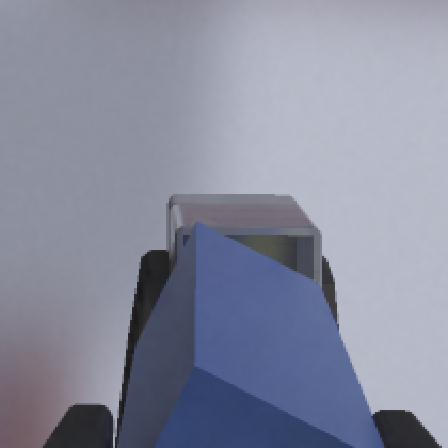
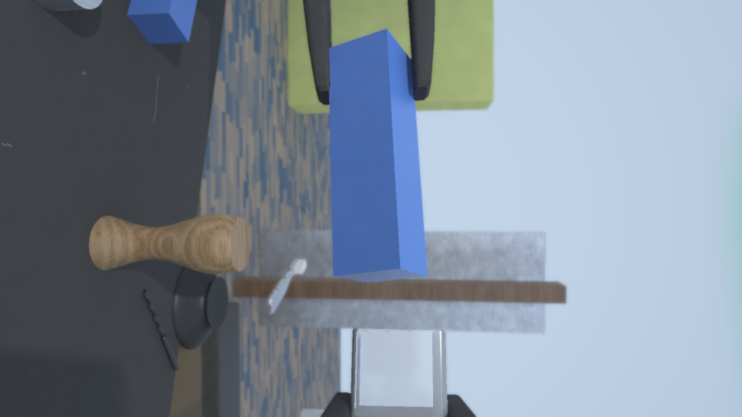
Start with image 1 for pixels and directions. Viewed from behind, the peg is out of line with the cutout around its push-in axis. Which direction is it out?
Clockwise
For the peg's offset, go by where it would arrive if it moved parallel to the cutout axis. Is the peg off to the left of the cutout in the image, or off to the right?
It's off to the left.
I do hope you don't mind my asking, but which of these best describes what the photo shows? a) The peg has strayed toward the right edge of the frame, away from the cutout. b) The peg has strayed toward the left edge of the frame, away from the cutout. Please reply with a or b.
b
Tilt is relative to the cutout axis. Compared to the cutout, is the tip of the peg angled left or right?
Right.
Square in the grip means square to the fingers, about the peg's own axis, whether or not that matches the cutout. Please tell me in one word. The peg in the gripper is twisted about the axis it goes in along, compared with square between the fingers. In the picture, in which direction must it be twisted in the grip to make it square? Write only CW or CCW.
CCW
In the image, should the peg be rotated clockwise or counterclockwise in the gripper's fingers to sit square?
counterclockwise
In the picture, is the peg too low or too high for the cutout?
It's too high in the picture.
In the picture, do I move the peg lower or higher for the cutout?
Move it lower in the picture.
